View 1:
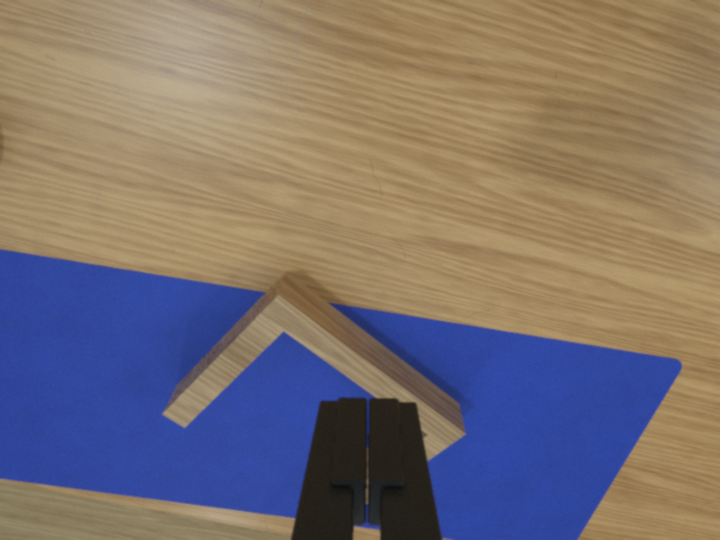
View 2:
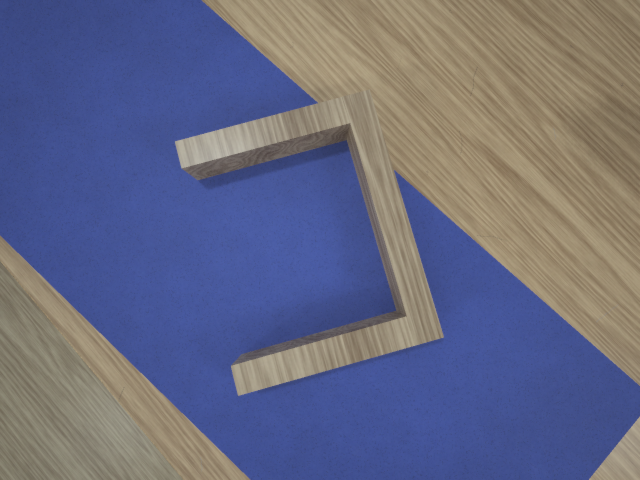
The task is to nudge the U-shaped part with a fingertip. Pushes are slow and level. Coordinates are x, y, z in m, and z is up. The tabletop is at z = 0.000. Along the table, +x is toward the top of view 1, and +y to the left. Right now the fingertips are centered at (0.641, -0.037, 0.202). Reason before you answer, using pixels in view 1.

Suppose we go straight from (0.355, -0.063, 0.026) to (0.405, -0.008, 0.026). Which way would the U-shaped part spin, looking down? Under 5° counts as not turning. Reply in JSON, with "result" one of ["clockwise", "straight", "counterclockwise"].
Center of mass: (333, 394)
Path: (399, 521) to (329, 477)
Looking along the push, its line passes 0.057 m left of the center of mass.
Pushing on the left turns it clockwise.
Answer: {"result": "clockwise"}
